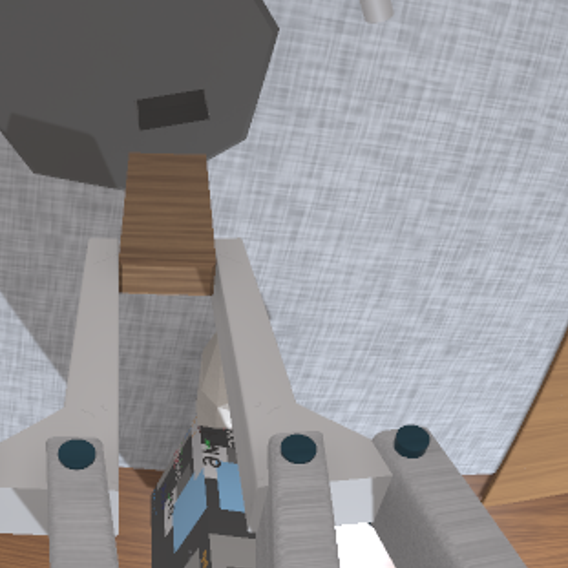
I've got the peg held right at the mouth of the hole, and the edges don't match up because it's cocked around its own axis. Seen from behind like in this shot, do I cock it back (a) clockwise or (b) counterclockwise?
b
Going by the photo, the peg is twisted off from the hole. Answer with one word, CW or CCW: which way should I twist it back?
CCW
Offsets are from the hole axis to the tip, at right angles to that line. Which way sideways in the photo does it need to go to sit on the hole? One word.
right
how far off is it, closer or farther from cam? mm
farther, 3.8 mm
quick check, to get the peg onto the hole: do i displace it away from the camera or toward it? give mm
toward the camera, 3.8 mm
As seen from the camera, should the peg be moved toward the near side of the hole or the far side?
near
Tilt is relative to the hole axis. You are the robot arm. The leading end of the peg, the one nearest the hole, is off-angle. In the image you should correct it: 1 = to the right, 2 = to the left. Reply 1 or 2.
2
